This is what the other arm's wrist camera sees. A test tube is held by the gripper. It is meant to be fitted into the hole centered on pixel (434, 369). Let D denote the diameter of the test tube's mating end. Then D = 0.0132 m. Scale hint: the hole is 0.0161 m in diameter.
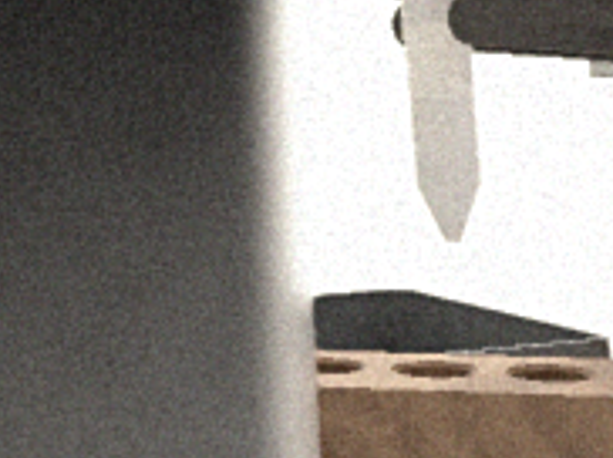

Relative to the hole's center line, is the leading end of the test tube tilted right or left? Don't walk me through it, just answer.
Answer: right

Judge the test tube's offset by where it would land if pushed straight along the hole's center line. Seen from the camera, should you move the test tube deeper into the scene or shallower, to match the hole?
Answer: Deeper
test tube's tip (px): [453, 243]
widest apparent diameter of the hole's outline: 77 px
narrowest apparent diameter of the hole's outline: 15 px
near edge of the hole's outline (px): [434, 377]
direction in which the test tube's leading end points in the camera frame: [0.07, 1.00, -0.04]
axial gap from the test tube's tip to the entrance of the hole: 28.4 mm
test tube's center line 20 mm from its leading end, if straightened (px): [451, 143]
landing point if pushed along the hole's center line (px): [456, 386]
